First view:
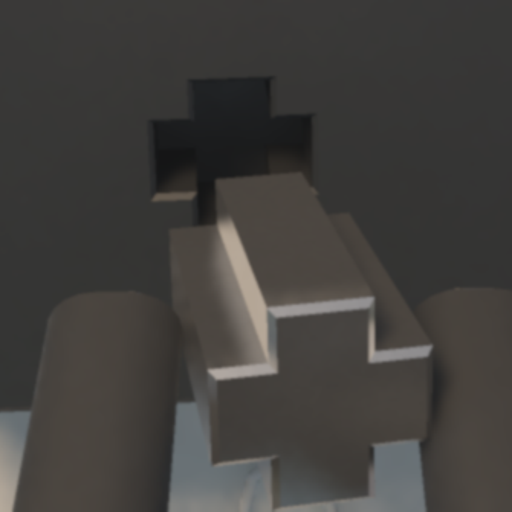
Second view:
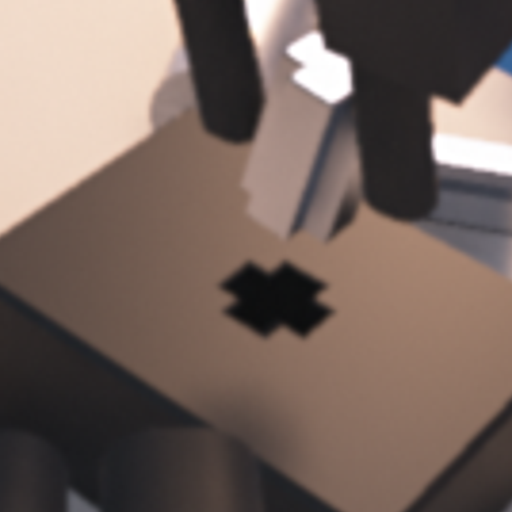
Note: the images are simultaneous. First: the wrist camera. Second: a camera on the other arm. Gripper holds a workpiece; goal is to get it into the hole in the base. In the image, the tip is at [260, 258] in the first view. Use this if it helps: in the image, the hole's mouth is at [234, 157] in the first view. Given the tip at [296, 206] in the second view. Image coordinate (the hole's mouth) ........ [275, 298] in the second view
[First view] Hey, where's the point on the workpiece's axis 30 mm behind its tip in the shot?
[323, 408]
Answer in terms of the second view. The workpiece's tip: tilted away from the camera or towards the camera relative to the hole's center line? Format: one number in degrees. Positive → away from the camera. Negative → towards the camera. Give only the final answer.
1
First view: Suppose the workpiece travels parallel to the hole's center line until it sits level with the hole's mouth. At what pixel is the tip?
[248, 166]
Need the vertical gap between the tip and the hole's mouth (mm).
23.8 mm
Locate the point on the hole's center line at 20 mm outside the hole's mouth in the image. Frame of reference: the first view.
[241, 231]
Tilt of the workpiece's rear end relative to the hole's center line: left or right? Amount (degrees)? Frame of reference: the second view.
Right, 7°
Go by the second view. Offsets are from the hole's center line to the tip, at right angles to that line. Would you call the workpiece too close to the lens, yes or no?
Yes
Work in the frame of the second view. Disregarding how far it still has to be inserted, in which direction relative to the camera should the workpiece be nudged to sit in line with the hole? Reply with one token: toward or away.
away
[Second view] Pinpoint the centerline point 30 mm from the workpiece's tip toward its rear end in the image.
[342, 69]
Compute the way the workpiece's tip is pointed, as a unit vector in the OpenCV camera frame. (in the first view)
[-0.18, -0.27, 0.95]
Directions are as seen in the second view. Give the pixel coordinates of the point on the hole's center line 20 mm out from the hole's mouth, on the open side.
[289, 215]
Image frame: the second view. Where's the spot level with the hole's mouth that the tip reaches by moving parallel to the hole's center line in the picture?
[279, 306]
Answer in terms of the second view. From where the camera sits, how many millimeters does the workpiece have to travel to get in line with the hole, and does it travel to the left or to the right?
0.8 mm, to the left
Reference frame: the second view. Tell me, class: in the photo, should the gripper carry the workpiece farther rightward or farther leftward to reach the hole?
It should carry it farther leftward.
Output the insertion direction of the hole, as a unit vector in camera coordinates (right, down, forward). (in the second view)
[-0.03, 0.78, 0.63]
